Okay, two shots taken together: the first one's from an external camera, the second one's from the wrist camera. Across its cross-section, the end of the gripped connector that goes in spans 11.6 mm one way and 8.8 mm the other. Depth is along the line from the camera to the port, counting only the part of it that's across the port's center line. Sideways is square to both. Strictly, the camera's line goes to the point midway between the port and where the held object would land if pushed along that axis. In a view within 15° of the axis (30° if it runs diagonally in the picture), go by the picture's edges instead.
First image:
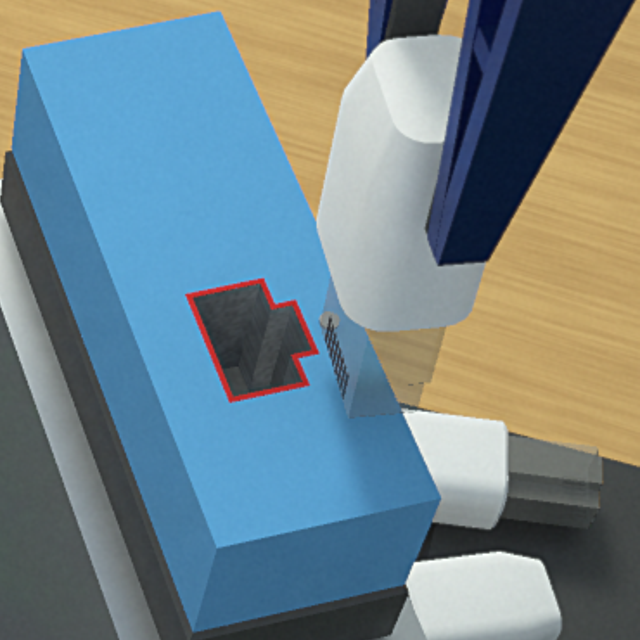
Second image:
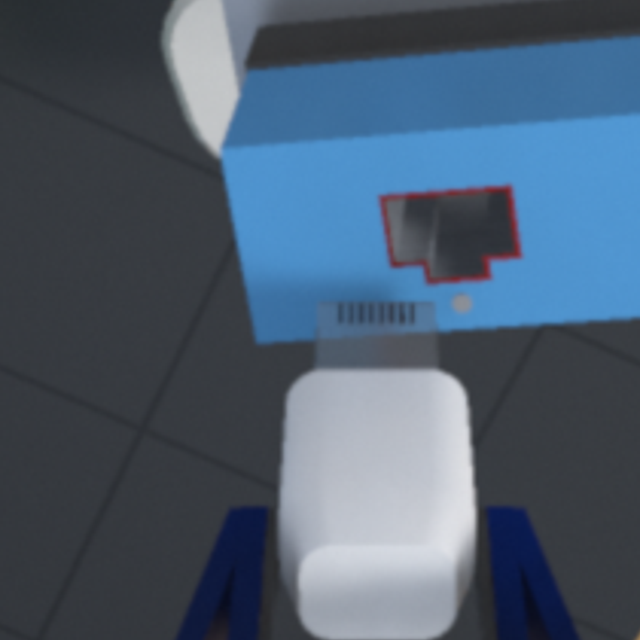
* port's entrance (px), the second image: [450, 226]
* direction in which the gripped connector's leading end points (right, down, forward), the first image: [0.02, 0.64, 0.77]
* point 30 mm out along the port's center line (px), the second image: [427, 413]
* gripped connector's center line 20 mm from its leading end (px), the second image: [376, 456]
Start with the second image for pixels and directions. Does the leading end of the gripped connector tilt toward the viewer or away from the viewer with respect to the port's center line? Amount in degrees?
1° away
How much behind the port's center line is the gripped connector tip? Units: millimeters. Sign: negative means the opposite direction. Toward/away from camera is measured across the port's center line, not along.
10.5
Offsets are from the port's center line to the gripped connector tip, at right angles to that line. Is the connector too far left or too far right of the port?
left
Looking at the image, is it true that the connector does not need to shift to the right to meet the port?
No
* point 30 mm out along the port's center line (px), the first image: [297, 148]
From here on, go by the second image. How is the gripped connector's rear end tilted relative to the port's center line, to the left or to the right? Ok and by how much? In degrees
6° right
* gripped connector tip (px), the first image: [367, 369]
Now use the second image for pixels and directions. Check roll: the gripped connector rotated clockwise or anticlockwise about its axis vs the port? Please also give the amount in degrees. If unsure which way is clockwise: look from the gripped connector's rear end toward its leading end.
8° clockwise
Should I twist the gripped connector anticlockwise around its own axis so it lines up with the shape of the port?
yes
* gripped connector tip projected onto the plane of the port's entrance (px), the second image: [380, 307]
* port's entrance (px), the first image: [246, 339]
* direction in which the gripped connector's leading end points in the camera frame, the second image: [0.00, -0.31, 0.95]
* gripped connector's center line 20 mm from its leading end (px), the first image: [402, 228]
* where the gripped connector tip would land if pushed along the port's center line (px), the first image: [359, 390]
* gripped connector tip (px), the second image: [376, 329]
